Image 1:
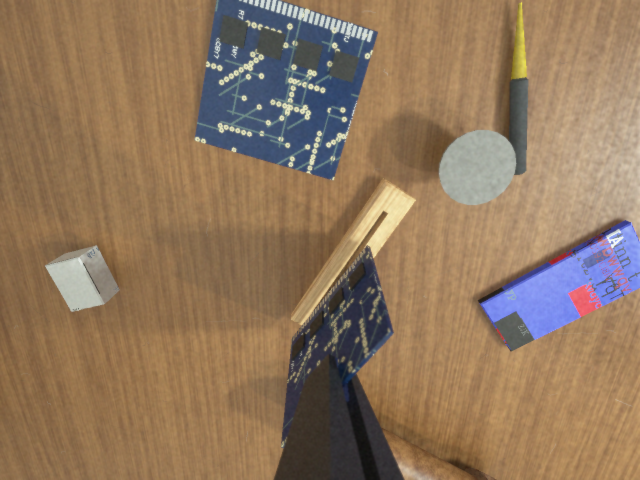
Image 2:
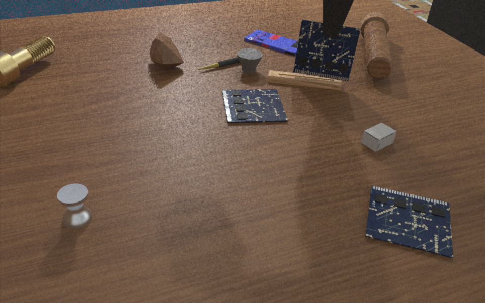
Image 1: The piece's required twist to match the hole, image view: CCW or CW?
CCW

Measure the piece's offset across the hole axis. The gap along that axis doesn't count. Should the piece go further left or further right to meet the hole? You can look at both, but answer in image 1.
right

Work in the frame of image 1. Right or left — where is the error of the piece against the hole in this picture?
Left

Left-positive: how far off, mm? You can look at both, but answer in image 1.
8 mm

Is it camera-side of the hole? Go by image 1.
No.

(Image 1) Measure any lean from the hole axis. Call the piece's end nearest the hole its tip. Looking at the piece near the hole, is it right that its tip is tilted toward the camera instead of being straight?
Yes
